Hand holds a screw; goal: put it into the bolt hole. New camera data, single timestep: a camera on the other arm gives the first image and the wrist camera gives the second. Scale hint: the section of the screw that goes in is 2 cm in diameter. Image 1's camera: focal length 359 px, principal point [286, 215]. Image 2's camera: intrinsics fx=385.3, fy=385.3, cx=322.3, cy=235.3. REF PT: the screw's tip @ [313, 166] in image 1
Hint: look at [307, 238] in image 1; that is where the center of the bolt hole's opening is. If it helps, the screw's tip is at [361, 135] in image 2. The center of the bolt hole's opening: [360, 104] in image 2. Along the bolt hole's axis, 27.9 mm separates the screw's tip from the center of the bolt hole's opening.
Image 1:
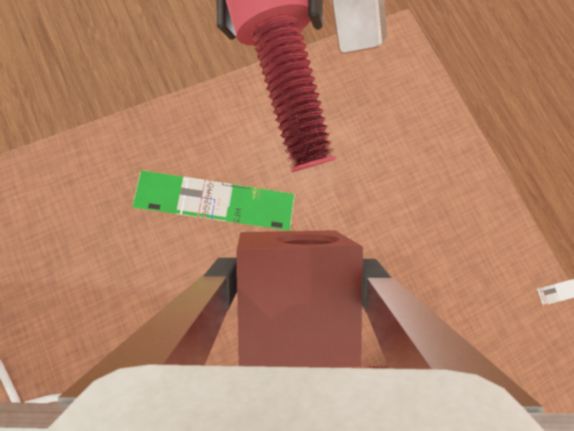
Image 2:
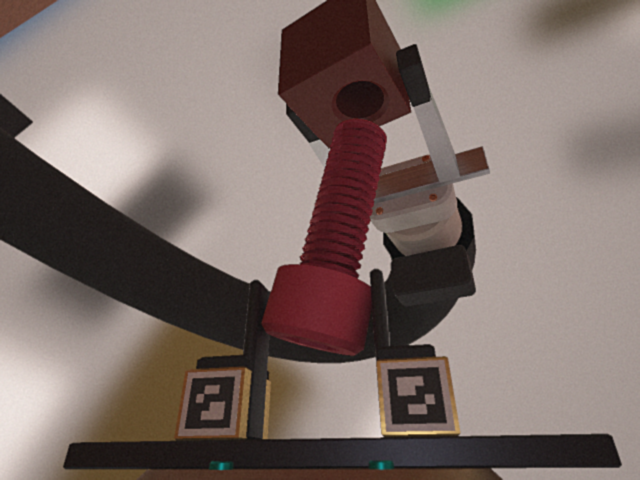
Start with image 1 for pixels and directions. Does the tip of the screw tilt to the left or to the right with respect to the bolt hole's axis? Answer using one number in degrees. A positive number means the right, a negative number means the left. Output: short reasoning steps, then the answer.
Tip at [313, 166]
50 mm back along its center line: [279, 42]
If it were straight, that would be at [313, 36]
The difference has a component of 34.8 px to the left
At about 2.55 px/mm, that's 34.8 / 2.55 = 13.6 mm
Its rear end leans asin(13.6 / 50) = 16° that way, so its tip points to the right
=> 16
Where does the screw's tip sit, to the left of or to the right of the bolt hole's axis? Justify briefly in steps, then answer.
Tip at [313, 166], bolt hole at [307, 238]
Gap along the axis ≈ 27.9 mm
Pushed straight in, it lands at [313, 234]
Its miss has a component of 5.9 px to the right
Scale that way ≈ 2.53 px/mm
Offset = 5.9 / 2.53 = 2.3 mm
=> right
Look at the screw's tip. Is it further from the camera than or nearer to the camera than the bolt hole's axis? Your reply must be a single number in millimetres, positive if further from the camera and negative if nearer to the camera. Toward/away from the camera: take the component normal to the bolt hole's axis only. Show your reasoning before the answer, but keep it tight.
Image 1: tip at [313, 166], bolt hole at [307, 238]
Image 2: tip at [361, 135], bolt hole at [360, 104]
Let g be the gap along the axis, d the offset away from image 1's camera, and s the offset to the right in image 1
s ≈ 2.3 mm
In image 1 it looks 29.4 mm out along the axis: 0.99 g + 0.16 d = 29.4
In image 2 it looks 10.7 mm out along the axis: 0.69 g - 0.7 d - 0.19 s = 10.7
Solving: g = 27.8 mm, d = 11.5 mm
=> 11.5
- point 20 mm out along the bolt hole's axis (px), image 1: [307, 186]
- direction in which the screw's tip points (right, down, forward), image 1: [0.28, 0.96, 0.09]
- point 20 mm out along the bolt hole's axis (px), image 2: [363, 140]
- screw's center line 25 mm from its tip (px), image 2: [346, 195]
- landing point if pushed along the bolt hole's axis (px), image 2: [356, 82]
